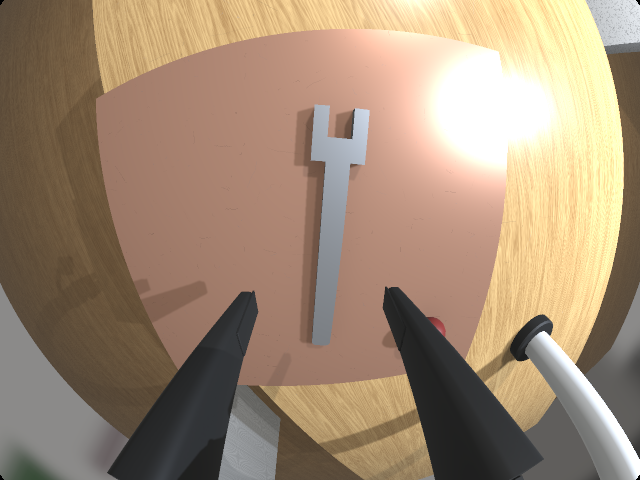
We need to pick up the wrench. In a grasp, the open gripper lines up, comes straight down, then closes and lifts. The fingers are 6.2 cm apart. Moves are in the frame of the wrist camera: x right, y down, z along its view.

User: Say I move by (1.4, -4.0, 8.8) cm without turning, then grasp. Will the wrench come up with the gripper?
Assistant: No
